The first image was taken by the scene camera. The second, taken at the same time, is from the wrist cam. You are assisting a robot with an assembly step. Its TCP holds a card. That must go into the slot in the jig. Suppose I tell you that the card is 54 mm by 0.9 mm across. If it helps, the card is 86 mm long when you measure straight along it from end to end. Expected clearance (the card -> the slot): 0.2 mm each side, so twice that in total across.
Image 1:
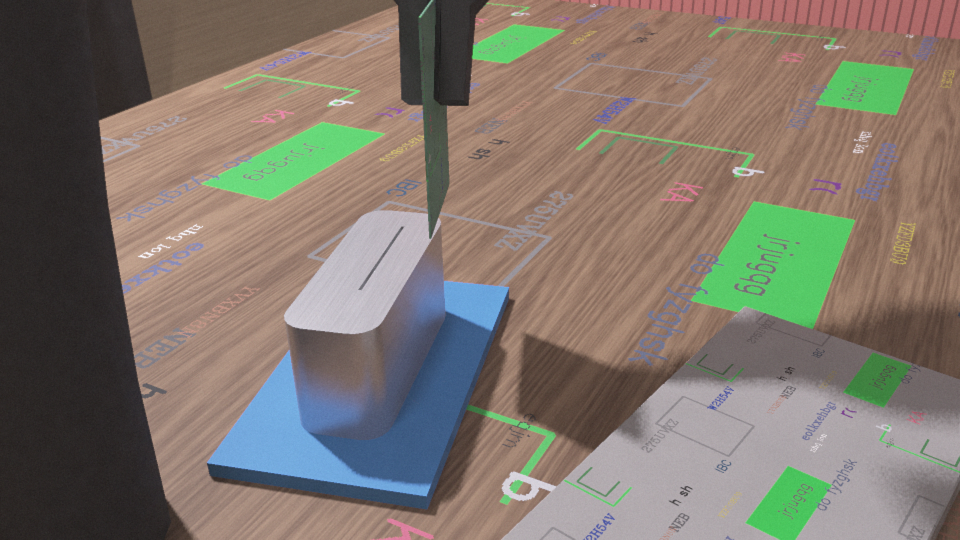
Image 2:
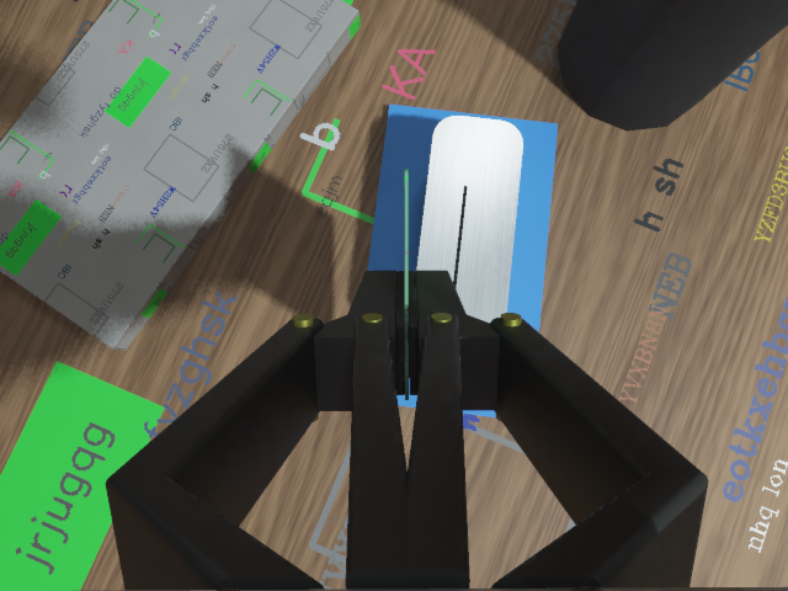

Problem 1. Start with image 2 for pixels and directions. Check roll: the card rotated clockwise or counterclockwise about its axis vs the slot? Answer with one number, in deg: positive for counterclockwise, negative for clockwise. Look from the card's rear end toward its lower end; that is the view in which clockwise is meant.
7
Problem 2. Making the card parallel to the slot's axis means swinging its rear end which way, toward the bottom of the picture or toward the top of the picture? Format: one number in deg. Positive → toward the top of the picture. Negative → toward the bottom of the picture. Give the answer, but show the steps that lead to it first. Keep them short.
Lower end at (407, 312)
50 mm back along its center line: (406, 298)
If it were straight, that would be at (407, 295)
The difference has a component of 2.5 px toward the bottom of the picture
At about 3.41 px/mm, that's 2.5 / 3.41 = 0.7 mm
Its rear end leans asin(0.7 / 50) = 1° that way, so its lower end points toward the top of the picture
Answer: 1
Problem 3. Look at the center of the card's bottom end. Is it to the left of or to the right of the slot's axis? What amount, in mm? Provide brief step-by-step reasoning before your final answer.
Lower end at (407, 312), slot at (458, 251)
Gap along the axis ≈ 9.2 mm
Pushed straight in, it lands at (407, 314)
Its miss has a component of 51.4 px left
Scale that way ≈ 2.55 px/mm
Offset = 51.4 / 2.55 = 20.2 mm
Answer: 20.2 mm left
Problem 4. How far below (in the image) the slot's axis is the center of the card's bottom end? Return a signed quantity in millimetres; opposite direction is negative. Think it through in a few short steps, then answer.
Lower end at (407, 312), slot at (458, 251)
Gap along the axis ≈ 9.2 mm
Pushed straight in, it lands at (407, 314)
Its miss has a component of 63.0 px toward the bottom of the picture
Scale that way ≈ 2.53 px/mm
Offset = 63.0 / 2.53 = 24.9 mm
Answer: 24.9
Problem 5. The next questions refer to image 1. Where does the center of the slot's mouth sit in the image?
(382, 256)
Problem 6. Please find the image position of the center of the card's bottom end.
(440, 210)
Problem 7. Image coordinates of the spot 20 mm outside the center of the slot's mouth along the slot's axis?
(378, 211)
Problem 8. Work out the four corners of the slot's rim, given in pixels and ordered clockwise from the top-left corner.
(400, 227), (403, 227), (362, 288), (358, 288)
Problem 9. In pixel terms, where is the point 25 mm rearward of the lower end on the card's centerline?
(437, 154)
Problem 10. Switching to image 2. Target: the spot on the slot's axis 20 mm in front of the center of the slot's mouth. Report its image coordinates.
(463, 240)
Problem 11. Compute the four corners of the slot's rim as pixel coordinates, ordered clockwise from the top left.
(463, 187), (467, 188), (452, 317), (449, 317)
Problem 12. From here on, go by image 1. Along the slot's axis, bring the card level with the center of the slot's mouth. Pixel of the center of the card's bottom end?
(440, 229)
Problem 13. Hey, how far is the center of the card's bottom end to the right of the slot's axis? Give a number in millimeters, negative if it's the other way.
24.8
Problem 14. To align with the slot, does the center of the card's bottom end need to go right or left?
left
